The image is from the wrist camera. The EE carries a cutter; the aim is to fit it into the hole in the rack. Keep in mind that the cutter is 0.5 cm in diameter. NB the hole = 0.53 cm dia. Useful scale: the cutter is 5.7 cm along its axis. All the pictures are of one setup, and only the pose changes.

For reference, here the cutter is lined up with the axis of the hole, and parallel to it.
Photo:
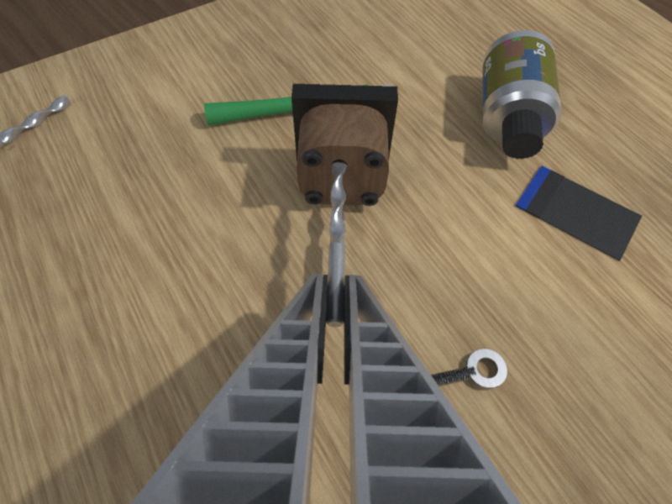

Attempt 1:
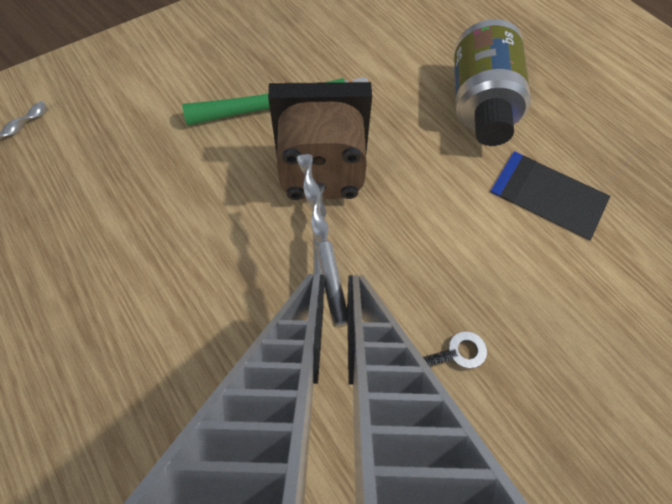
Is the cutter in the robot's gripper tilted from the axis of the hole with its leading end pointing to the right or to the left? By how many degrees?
Left, 10 degrees
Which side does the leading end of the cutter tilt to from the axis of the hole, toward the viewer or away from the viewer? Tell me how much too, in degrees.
Toward, 5 degrees
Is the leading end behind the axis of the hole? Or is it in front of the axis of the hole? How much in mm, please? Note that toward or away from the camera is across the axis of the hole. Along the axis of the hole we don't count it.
In front, 9.3 mm
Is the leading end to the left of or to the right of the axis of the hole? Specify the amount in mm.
Left, 4.6 mm

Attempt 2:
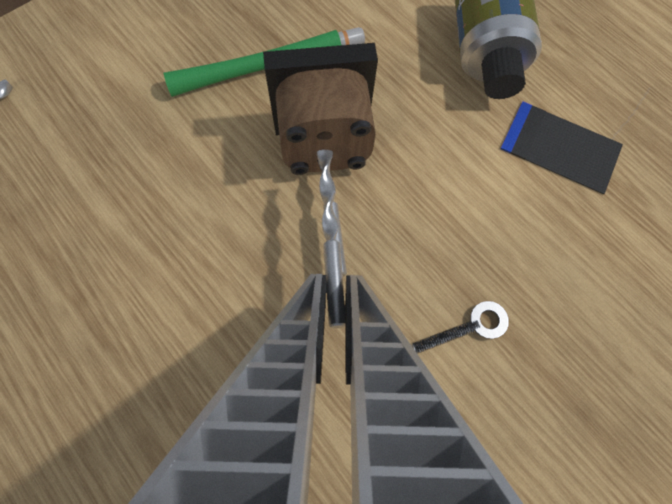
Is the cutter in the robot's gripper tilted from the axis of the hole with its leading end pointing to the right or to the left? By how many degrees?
Right, 3 degrees
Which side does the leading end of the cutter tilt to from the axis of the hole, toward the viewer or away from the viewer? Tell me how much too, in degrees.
Away, 1 degree
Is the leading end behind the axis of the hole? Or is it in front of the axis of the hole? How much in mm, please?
Behind, 1.1 mm
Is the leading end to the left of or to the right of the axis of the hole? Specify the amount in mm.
Left, 0.6 mm

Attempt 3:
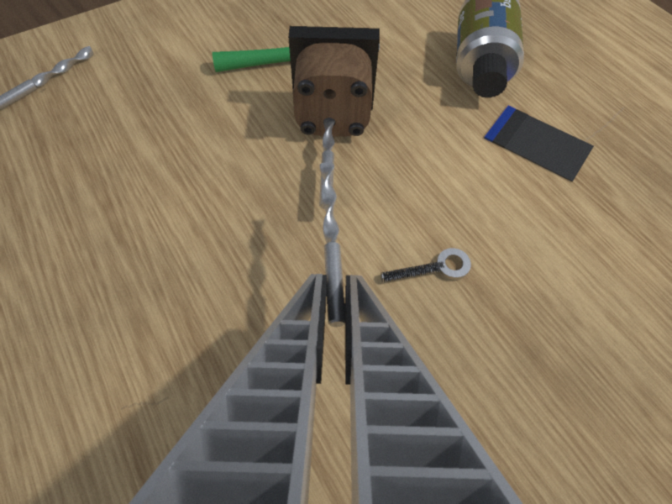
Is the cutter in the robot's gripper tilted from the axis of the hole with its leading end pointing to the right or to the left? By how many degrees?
Left, 5 degrees
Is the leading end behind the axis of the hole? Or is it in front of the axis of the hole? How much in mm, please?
In front, 8.1 mm
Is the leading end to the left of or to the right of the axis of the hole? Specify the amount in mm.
Right, 0.2 mm

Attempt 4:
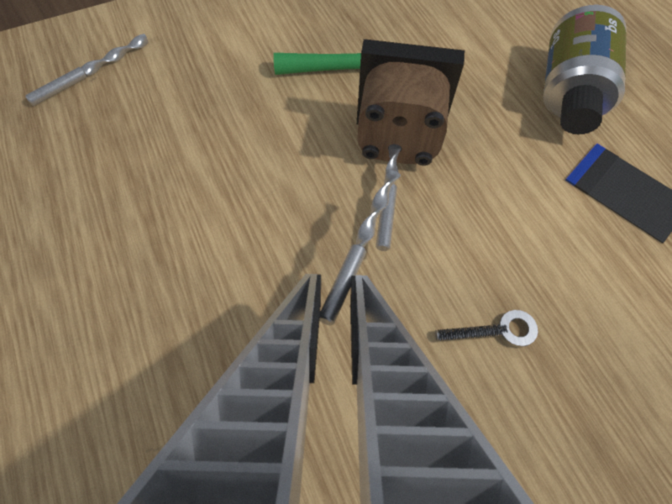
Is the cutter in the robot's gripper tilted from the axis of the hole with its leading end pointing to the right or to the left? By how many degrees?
Right, 14 degrees
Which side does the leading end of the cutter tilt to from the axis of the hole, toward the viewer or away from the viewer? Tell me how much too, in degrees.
Away, 3 degrees
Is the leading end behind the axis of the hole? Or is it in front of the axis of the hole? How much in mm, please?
0.0 mm
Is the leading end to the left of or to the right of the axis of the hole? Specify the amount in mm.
0.0 mm

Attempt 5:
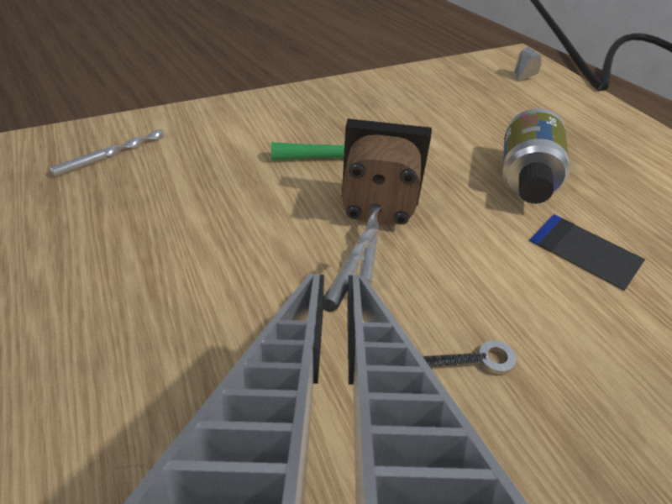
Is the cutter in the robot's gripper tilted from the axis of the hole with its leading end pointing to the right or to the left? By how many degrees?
Right, 9 degrees
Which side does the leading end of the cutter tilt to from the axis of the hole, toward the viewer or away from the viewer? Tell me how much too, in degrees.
Away, 19 degrees
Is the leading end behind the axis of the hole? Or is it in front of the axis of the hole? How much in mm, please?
Behind, 3.6 mm
